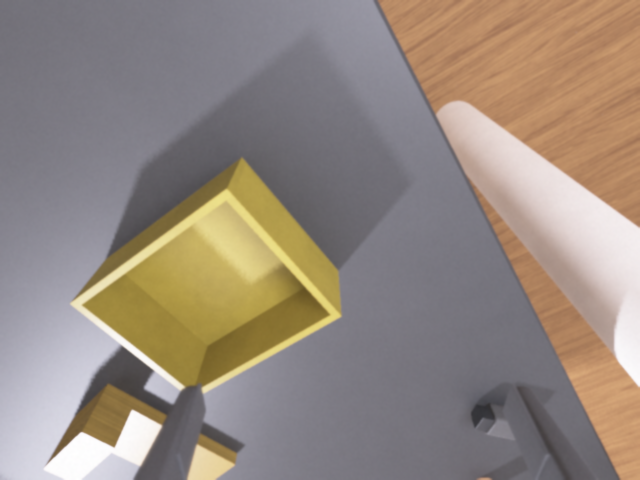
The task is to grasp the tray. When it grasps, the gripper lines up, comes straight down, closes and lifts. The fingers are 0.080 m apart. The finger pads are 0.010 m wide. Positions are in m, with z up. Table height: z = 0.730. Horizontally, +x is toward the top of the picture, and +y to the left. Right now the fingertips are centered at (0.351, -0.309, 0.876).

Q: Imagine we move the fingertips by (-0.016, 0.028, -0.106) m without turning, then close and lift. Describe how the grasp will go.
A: It's held firmly, and lifts cleanly.
